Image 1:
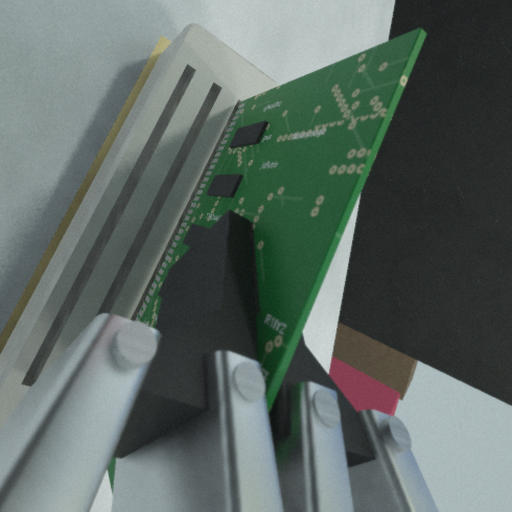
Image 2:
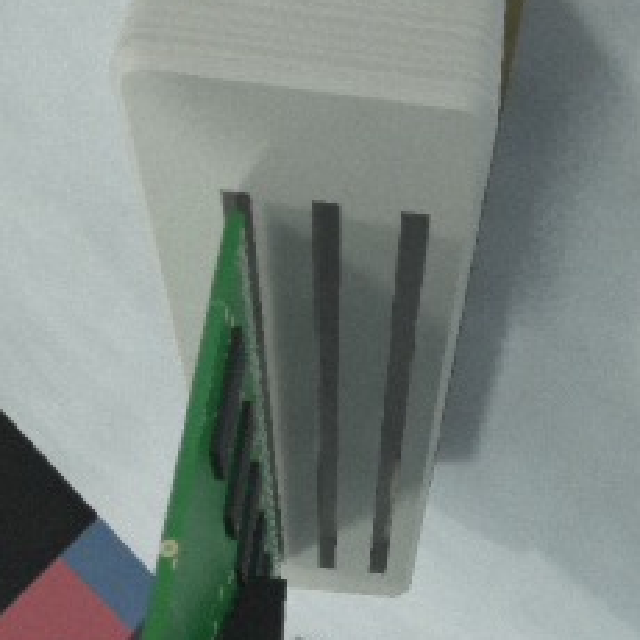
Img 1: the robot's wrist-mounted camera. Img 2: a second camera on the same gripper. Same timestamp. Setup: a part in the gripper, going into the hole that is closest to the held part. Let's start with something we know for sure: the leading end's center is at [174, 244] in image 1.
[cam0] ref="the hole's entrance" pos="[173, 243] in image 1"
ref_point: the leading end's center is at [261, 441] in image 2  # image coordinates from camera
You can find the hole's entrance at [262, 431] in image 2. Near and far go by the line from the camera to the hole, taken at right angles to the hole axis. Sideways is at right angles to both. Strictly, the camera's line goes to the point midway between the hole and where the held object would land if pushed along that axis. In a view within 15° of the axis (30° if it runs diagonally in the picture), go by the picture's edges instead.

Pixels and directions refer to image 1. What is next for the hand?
It's lined up and straight, so guide it straight in.
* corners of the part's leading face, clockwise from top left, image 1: [237, 108], [242, 110], [103, 397], [97, 395]
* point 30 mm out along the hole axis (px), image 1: [215, 265]
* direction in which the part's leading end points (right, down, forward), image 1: [-0.40, -0.04, 0.91]
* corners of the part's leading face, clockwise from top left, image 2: [228, 226], [244, 227], [280, 564], [271, 564]
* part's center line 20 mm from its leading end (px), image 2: [240, 573]
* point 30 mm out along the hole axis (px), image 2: [228, 632]
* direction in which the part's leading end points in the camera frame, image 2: [0.06, -0.90, 0.43]
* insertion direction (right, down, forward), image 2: [0.07, -0.90, 0.43]
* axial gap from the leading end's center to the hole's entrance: 1.7 mm
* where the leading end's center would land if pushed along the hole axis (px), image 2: [263, 431]
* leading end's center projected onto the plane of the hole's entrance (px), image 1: [172, 243]
